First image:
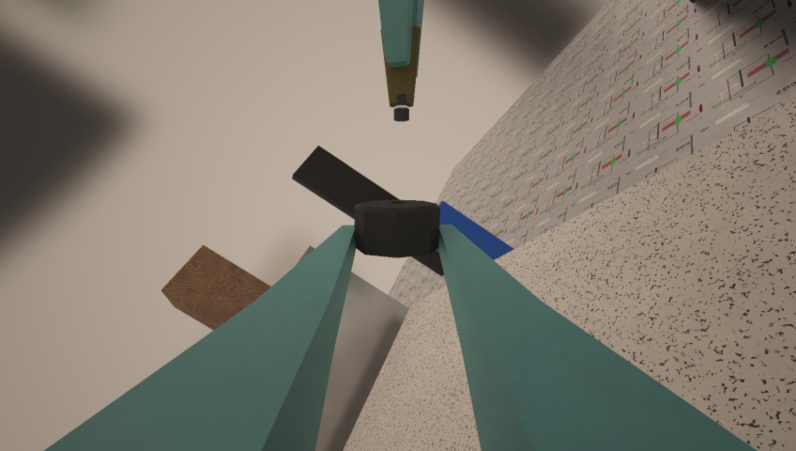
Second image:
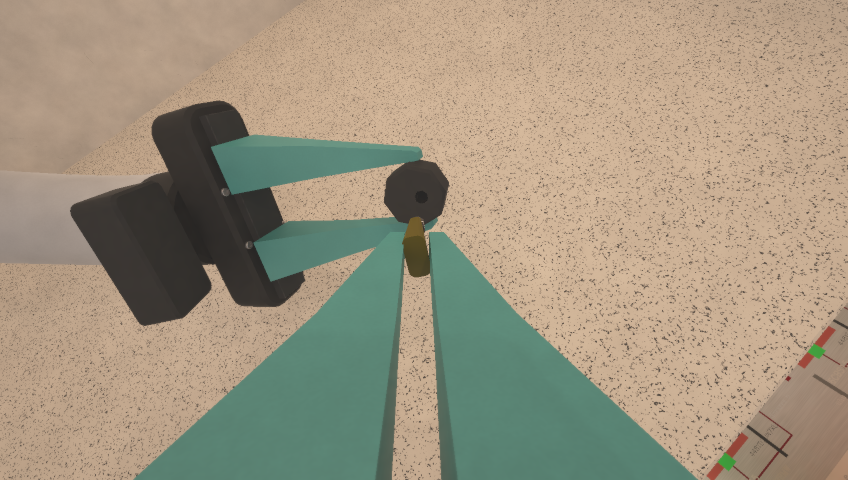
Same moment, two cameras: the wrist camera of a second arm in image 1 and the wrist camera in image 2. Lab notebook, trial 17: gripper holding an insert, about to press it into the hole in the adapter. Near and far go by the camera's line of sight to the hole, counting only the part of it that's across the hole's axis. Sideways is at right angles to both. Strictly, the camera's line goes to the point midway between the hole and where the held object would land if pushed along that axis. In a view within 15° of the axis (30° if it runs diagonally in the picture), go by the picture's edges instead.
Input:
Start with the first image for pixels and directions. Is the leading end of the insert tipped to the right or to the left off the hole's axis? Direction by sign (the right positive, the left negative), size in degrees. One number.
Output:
0
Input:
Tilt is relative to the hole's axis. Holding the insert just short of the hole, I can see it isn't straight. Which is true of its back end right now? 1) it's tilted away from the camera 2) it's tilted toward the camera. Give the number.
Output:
1
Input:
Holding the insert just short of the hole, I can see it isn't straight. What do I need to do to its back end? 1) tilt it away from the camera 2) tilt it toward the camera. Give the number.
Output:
2
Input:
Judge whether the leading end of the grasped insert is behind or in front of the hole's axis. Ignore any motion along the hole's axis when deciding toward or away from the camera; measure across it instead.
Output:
Behind
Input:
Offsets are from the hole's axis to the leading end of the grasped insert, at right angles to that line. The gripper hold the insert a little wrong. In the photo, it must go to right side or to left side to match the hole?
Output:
Left side
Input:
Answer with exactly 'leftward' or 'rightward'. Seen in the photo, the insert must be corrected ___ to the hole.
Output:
leftward
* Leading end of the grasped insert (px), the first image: [401, 119]
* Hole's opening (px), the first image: [398, 202]
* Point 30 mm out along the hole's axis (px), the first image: [397, 118]
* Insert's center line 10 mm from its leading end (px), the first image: [401, 92]
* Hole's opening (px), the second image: [421, 197]
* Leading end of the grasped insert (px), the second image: [416, 223]
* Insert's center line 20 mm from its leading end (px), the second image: [416, 242]
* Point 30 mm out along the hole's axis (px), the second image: [408, 221]
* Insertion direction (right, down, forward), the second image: [0.16, -0.42, 0.89]
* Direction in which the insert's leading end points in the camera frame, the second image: [-0.02, -0.38, 0.92]
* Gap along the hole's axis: 30 mm
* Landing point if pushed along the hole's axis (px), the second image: [428, 199]
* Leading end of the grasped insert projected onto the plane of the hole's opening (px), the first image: [401, 201]
